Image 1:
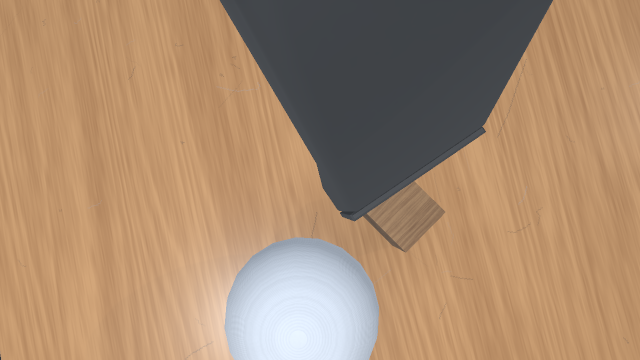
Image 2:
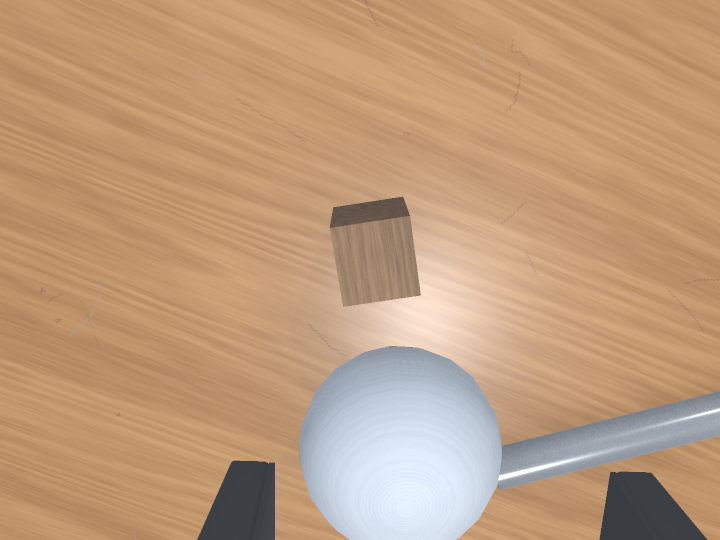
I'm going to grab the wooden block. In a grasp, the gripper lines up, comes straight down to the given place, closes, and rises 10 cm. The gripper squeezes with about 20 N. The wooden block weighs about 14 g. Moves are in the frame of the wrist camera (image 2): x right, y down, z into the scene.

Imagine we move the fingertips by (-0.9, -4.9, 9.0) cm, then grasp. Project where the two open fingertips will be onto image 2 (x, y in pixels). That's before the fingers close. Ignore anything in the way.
(281, 255) and (469, 261)

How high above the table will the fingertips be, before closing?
3.7 cm

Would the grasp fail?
Yes

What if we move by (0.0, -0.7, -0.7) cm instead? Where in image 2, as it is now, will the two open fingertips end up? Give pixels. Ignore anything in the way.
(270, 489) and (616, 498)

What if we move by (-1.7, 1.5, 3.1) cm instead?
(218, 529) and (479, 536)
